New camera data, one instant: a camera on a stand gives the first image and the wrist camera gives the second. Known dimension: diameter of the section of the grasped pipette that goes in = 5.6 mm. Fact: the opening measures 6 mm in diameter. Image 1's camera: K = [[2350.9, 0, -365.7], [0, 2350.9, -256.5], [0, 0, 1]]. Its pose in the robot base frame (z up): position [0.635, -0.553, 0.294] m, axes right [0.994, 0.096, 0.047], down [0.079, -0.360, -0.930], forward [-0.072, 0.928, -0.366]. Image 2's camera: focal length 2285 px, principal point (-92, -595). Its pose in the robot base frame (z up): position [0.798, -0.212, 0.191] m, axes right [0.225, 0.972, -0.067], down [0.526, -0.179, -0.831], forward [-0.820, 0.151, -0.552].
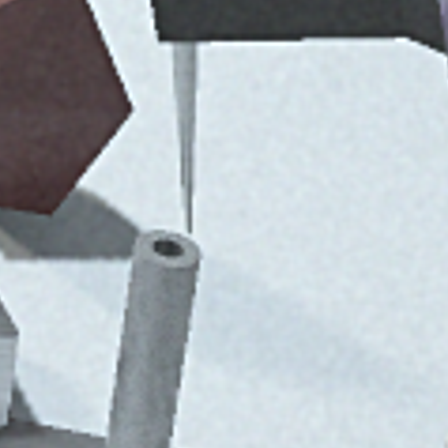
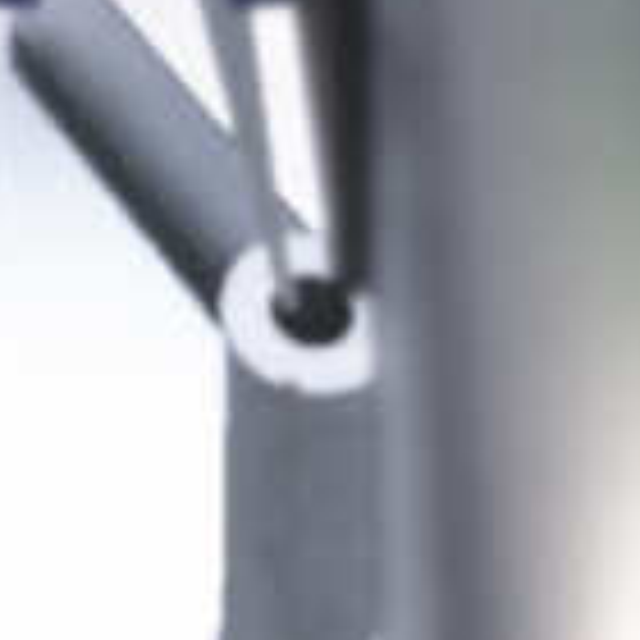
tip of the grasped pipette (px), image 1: (188, 232)
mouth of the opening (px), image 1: (167, 248)
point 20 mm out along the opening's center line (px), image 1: (182, 155)
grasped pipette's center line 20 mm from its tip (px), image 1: (186, 145)
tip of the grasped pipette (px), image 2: (287, 303)
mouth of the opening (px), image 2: (312, 310)
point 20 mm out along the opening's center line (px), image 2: (321, 116)
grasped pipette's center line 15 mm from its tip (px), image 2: (252, 133)
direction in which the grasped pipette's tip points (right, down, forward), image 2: [0.22, 0.88, 0.43]
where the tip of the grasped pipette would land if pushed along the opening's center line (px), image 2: (285, 355)
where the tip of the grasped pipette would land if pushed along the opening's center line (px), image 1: (184, 258)
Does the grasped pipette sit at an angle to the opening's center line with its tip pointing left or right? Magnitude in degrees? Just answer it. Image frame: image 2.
10° right
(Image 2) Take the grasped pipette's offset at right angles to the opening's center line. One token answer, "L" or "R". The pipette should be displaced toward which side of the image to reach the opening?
R
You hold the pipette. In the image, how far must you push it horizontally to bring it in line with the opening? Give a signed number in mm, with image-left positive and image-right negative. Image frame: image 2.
-1.6 mm
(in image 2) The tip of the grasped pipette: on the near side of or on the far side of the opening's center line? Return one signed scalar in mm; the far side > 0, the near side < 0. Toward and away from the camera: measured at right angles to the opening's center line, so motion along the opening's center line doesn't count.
-3.6
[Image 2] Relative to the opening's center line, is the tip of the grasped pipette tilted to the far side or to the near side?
near side
